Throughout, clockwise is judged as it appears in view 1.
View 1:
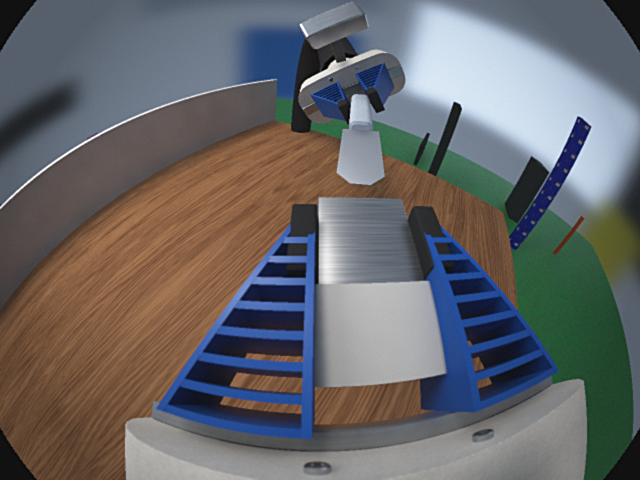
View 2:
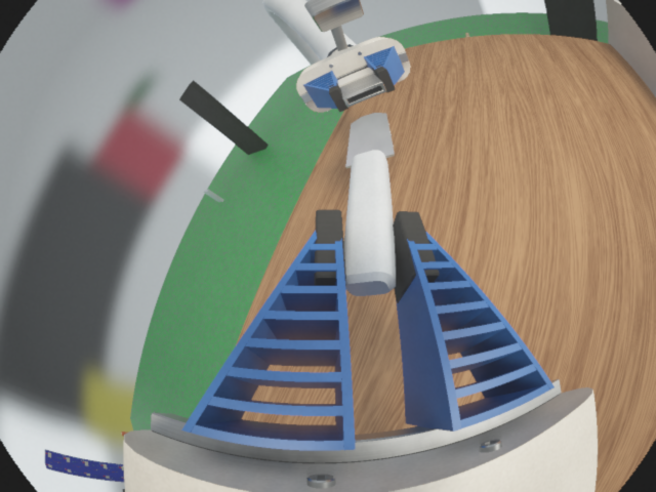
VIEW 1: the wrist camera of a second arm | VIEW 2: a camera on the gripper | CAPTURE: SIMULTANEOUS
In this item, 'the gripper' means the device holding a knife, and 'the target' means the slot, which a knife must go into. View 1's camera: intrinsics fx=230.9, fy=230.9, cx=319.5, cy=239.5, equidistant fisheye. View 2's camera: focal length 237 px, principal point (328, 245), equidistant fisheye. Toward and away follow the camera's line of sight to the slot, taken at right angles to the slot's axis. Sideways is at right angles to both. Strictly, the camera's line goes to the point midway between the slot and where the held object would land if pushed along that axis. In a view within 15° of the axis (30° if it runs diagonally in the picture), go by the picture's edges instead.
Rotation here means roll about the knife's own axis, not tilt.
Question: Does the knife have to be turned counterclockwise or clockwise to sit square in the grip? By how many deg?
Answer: counterclockwise, 27 degrees
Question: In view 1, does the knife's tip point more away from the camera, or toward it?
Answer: toward
